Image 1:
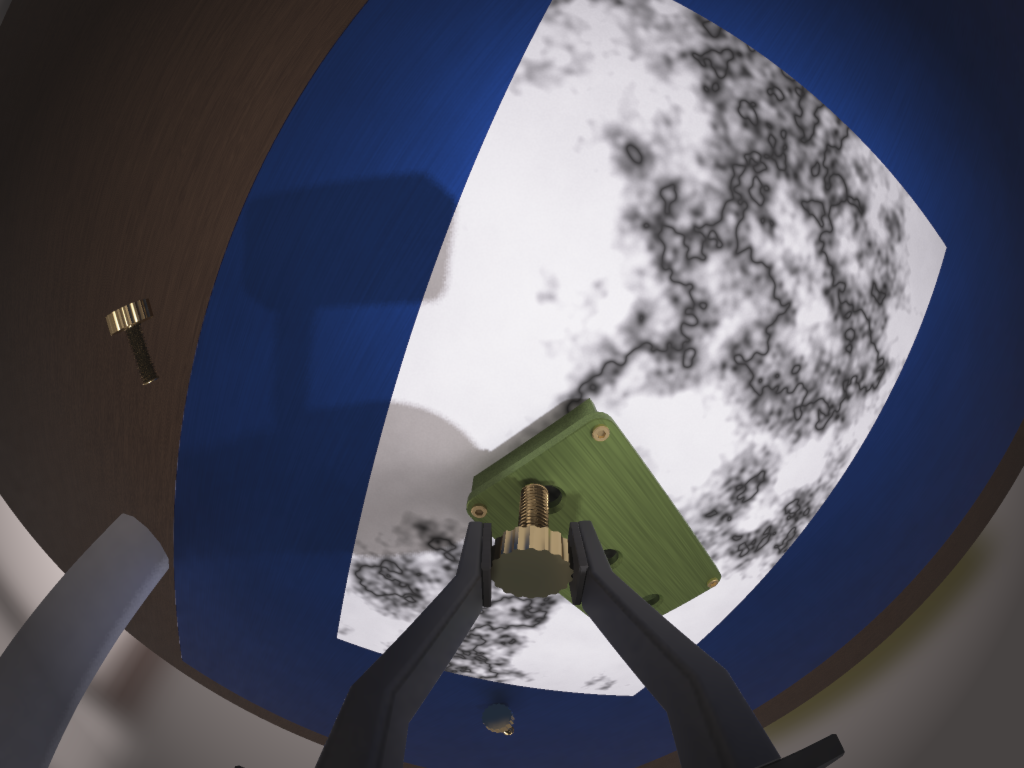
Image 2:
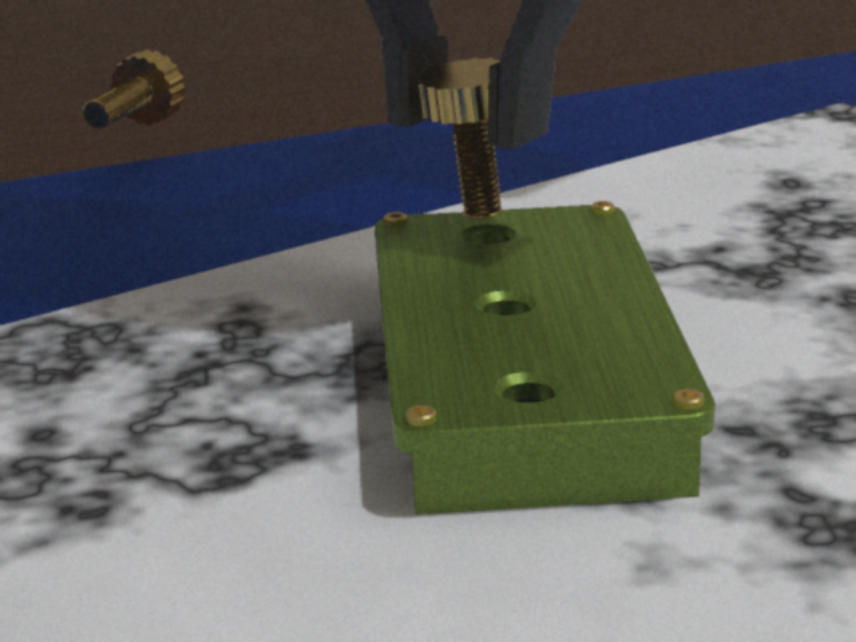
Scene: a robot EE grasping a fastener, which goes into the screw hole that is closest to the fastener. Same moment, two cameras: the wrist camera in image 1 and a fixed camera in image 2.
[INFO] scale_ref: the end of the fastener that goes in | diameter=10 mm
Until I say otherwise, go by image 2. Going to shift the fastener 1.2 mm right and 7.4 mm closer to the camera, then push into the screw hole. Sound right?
Not yet. Tilt the fastener's rear end 5 degrees right, pivoting on its tip. Then make that move, and slide it straight in.
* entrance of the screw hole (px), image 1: x=547, y=500
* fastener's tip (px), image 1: x=534, y=493
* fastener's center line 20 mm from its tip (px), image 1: x=532, y=534
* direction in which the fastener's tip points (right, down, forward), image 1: [0.07, -0.43, 0.90]
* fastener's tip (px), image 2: x=482, y=212
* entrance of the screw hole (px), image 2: x=488, y=234
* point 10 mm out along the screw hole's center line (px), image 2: x=487, y=196
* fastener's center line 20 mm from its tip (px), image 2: x=473, y=137
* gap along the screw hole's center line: 3.0 mm
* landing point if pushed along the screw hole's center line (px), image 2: x=483, y=223
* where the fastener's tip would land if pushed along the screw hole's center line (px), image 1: x=534, y=488
